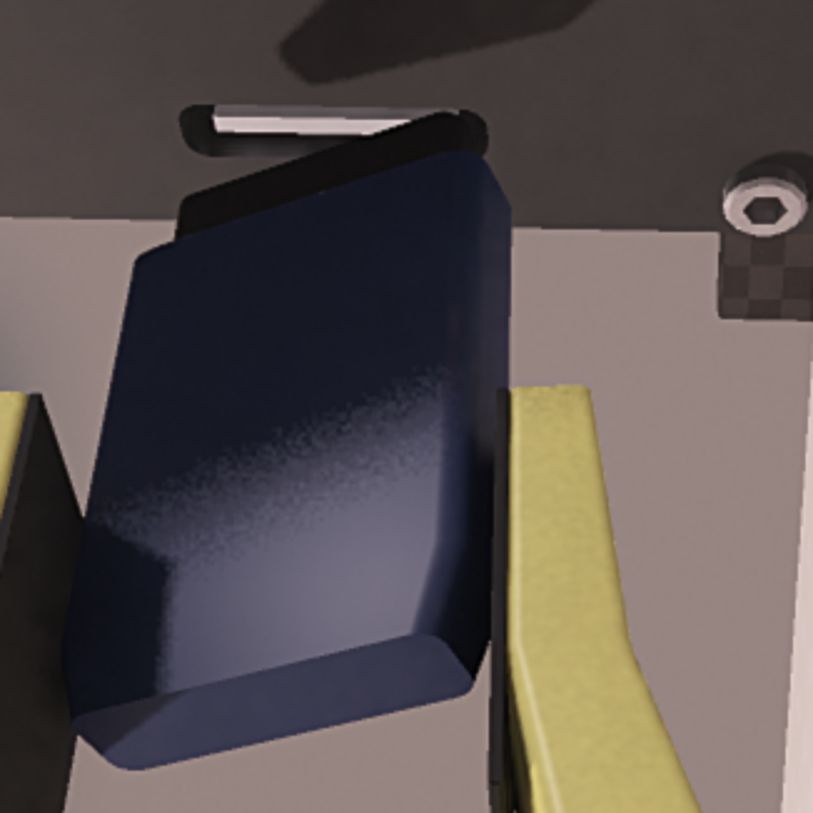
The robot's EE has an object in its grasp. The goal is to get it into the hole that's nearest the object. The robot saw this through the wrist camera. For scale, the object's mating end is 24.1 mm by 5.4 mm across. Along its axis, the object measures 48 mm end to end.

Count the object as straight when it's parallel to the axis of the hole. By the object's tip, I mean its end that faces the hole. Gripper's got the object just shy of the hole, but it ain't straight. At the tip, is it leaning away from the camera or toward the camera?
Away
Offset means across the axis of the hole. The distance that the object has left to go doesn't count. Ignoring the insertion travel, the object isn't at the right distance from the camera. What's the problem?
It's too close to the camera.
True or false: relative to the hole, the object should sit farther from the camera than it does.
True
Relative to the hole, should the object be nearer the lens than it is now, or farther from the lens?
Farther
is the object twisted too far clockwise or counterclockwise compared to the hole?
counterclockwise
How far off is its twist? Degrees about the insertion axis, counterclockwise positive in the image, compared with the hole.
+21
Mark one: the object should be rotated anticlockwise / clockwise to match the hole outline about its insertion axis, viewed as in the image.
clockwise
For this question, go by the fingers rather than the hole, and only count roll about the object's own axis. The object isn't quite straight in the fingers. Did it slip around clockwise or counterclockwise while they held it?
It slipped around counterclockwise, 21 degrees.
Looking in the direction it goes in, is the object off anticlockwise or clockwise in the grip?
anticlockwise
